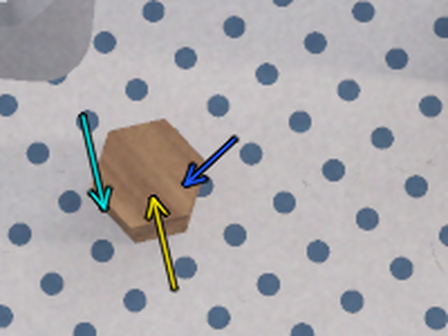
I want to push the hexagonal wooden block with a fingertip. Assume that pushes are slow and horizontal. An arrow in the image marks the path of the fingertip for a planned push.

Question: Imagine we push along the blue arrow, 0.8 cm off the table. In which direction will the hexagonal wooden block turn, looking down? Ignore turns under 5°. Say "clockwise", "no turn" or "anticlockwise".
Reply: clockwise
